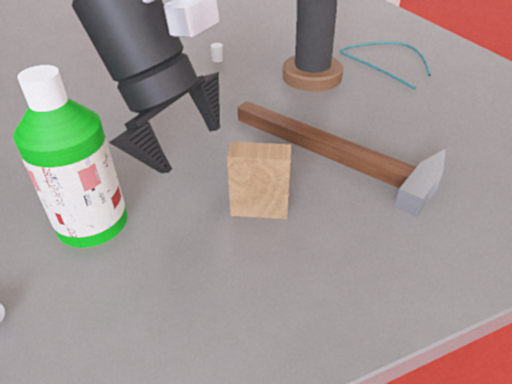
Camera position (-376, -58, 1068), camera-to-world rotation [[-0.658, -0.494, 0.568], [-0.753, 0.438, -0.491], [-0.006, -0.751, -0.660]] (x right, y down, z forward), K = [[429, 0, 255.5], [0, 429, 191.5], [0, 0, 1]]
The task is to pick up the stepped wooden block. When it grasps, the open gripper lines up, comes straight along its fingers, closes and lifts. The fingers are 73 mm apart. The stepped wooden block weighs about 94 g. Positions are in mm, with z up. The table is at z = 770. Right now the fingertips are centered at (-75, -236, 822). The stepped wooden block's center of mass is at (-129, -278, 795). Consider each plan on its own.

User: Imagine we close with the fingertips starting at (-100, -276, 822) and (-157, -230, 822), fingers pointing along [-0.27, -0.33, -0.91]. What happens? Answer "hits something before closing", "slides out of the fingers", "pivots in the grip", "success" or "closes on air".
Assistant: success

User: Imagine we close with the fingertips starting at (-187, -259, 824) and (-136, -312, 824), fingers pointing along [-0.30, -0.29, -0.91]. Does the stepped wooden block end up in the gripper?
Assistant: Yes

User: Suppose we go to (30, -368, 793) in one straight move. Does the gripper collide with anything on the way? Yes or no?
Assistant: No

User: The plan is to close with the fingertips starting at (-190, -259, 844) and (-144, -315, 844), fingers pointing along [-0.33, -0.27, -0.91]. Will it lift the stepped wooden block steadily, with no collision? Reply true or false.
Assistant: false

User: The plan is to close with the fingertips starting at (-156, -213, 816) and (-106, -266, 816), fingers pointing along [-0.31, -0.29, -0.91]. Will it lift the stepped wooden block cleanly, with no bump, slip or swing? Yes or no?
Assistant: Yes
